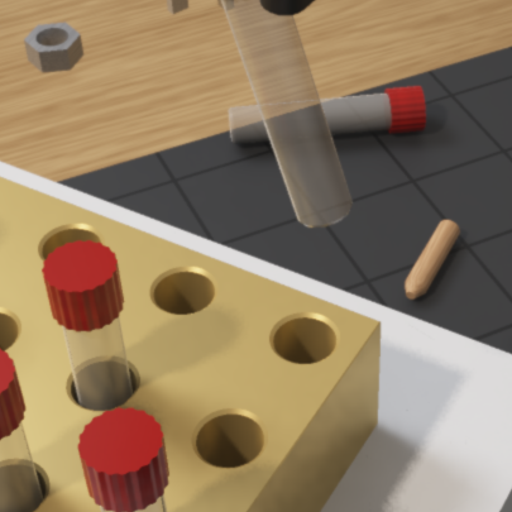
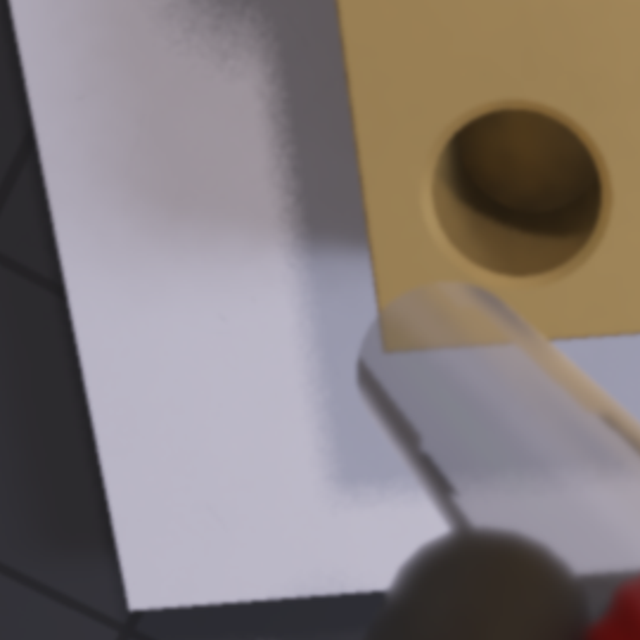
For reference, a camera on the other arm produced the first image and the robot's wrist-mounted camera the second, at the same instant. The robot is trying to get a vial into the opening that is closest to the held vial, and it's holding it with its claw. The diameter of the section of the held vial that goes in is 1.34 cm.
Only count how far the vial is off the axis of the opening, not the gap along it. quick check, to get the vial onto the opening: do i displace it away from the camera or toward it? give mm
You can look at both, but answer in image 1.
toward the camera, 2.2 mm
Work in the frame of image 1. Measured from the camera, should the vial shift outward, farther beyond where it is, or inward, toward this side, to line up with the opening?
Inward
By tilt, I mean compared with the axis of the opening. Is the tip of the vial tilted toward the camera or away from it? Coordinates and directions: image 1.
toward
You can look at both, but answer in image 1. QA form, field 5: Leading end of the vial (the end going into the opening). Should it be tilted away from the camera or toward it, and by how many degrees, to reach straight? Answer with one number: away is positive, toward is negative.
11°
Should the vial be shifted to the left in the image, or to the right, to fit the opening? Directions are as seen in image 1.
It should be shifted to the left.
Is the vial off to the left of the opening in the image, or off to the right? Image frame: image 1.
It's off to the right.
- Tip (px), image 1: (326, 212)
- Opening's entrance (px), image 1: (304, 337)
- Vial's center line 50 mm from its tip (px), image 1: (260, 17)
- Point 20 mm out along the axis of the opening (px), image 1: (303, 282)
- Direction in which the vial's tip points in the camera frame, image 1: [0.27, 0.79, 0.55]
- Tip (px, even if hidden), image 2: (442, 365)
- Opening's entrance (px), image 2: (516, 196)
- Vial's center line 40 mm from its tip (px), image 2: (608, 549)
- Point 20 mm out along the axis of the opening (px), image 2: (503, 242)
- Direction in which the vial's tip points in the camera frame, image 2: [-0.39, -0.34, 0.86]
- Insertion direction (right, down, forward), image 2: [-0.08, -0.36, 0.93]
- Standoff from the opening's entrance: 40.5 mm
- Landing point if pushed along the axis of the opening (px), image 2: (481, 247)
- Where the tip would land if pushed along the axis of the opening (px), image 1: (326, 331)
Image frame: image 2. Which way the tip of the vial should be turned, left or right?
It should be turned to the right.
